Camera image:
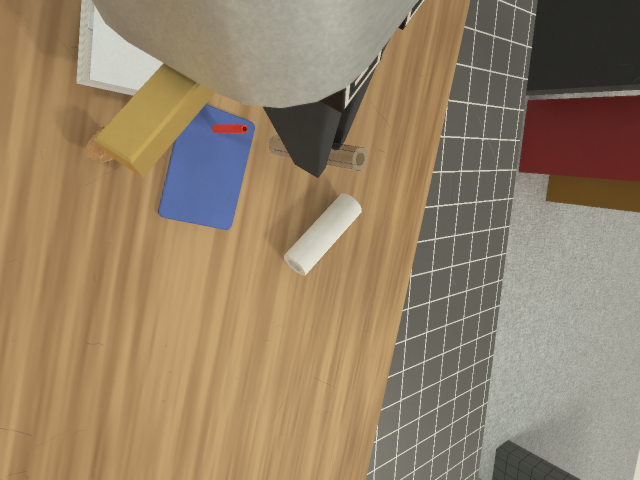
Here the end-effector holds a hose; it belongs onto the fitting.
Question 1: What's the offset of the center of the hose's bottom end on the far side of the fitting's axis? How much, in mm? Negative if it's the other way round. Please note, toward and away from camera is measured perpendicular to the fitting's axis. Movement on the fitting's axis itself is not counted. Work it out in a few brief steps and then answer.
Leading end at (276, 144), fitting at (244, 129)
Gap along the axis ≈ 12.2 mm
Pushed straight on, it lands at (261, 143)
Its miss has a component of 16.4 px further from the camera
Scale that way ≈ 1.97 px/mm
Offset = 16.4 / 1.97 = 8.3 mm
Answer: 8.3

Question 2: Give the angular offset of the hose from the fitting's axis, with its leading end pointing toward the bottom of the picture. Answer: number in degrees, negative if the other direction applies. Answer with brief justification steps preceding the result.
Leading end at (276, 144)
30 mm back along its center line: (325, 153)
If it were straight, that would be at (320, 147)
The difference has a component of 5.9 px toward the bottom of the picture
At about 2.67 px/mm, that's 5.9 / 2.67 = 2.2 mm
Its rear end leans asin(2.2 / 30) = 4° that way, so its leading end points toward the top of the picture
Answer: -4

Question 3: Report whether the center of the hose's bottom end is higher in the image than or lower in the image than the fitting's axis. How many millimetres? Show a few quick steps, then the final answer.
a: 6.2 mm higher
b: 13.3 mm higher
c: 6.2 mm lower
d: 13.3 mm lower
Leading end at (276, 144), fitting at (244, 129)
Gap along the axis ≈ 12.2 mm
Pushed straight on, it lands at (261, 143)
Its miss has a component of 14.4 px toward the bottom of the picture
Scale that way ≈ 2.33 px/mm
Offset = 14.4 / 2.33 = 6.2 mm
Answer: c

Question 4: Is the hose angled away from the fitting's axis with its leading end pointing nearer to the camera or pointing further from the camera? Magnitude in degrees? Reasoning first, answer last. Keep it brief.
If it were straight, the hose would be seen about 34° from end-on
It's seen about 39° from end-on
Its rear end leans 39 - 34 = 5° further from the camera, so its leading end points nearer to the camera
Answer: Nearer, 5 deg

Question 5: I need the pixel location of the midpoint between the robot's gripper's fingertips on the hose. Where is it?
(320, 153)

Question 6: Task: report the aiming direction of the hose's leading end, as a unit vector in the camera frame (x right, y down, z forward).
[-0.69, -0.25, 0.68]
